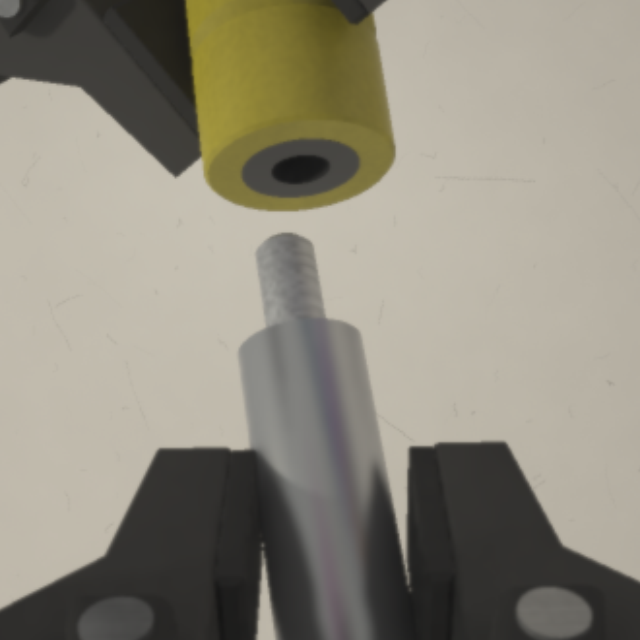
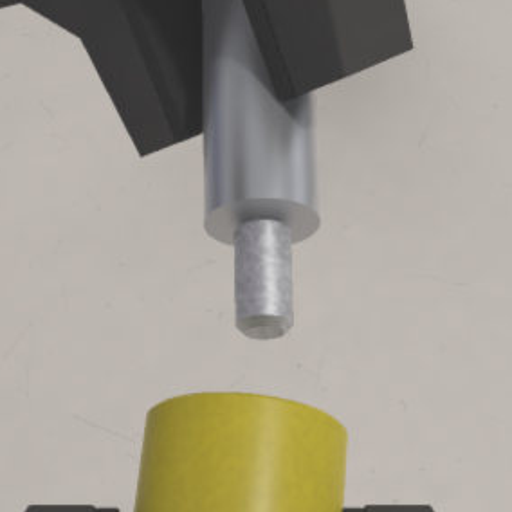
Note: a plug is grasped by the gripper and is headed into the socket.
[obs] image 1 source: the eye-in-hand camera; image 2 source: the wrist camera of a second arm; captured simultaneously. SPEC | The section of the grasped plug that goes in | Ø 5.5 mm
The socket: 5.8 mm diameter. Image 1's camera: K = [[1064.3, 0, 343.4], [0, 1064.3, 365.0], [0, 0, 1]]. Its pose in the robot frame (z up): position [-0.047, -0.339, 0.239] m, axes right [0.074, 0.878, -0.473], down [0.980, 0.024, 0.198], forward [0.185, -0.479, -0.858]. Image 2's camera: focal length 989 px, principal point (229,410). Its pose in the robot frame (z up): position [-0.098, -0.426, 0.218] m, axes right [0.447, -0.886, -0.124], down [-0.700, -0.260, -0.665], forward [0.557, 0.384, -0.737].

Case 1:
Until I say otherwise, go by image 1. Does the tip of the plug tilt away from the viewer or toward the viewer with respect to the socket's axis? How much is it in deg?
away, 7°

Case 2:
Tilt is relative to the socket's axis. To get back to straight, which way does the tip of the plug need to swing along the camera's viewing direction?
Toward the camera

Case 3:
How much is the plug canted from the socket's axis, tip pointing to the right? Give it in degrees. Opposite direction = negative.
-2

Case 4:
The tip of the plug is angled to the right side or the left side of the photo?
It is angled to the left side.

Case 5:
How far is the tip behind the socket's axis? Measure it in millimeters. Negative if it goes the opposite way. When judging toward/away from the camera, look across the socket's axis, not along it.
-1

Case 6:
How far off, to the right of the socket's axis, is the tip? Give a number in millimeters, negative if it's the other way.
-3
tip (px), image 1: (283,244)
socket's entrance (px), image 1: (300,169)
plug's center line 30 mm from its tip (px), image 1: (333,554)
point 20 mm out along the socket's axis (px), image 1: (326,363)
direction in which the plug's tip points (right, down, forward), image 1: [-0.16, -0.90, 0.42]
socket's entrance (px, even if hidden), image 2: (246,425)
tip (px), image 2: (264,333)
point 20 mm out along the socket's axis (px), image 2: (265,235)
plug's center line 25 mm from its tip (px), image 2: (259,95)
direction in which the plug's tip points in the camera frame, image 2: [0.01, 0.97, -0.25]
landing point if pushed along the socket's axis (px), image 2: (256,416)
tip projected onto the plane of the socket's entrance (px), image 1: (273,165)
